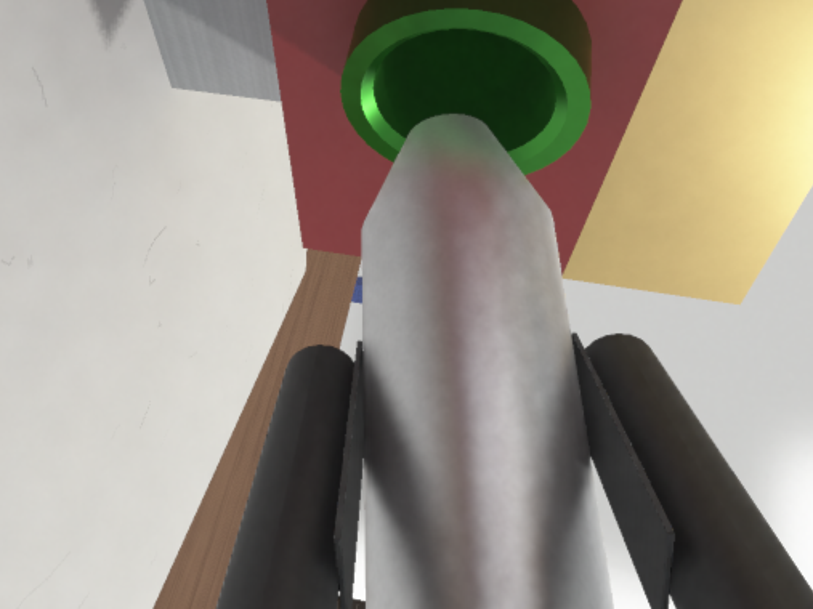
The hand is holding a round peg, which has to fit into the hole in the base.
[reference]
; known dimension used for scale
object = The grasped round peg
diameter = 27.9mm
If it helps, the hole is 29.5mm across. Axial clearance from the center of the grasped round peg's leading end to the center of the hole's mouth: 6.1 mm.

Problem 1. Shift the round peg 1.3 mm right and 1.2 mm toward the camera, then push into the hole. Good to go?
Not yet. Swing the round peg's back end 11 degrees left and 4 degrees toward the camera, pivoting on its tip. Then make that move, and push it straight in.
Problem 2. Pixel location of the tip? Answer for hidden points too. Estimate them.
(448, 140)
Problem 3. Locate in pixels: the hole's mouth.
(461, 107)
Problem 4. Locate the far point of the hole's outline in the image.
(452, 163)
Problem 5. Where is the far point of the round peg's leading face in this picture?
(444, 163)
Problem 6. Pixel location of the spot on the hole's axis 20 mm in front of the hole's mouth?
(447, 207)
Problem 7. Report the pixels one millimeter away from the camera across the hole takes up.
4.3
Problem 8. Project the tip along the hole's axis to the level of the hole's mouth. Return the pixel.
(452, 111)
